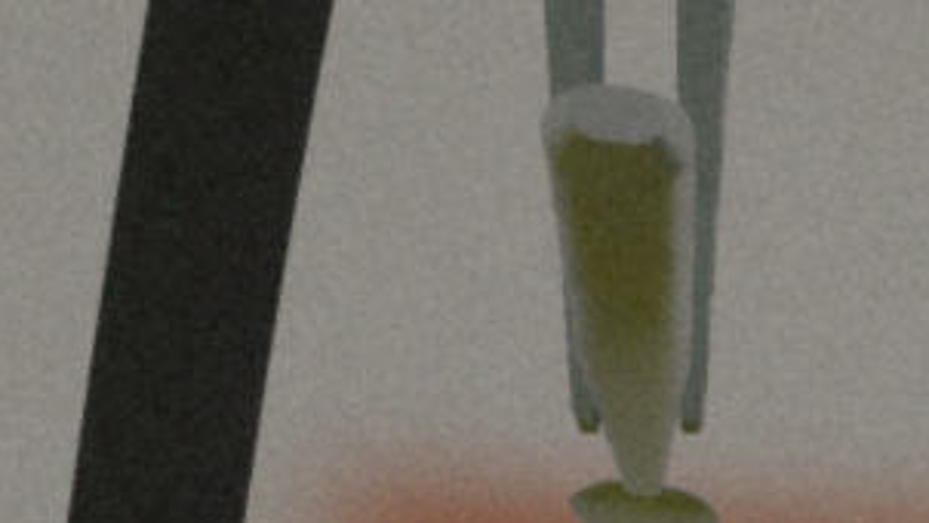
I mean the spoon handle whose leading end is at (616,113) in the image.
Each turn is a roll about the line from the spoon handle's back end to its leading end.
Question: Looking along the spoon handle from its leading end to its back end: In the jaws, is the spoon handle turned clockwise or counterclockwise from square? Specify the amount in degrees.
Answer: 6° clockwise
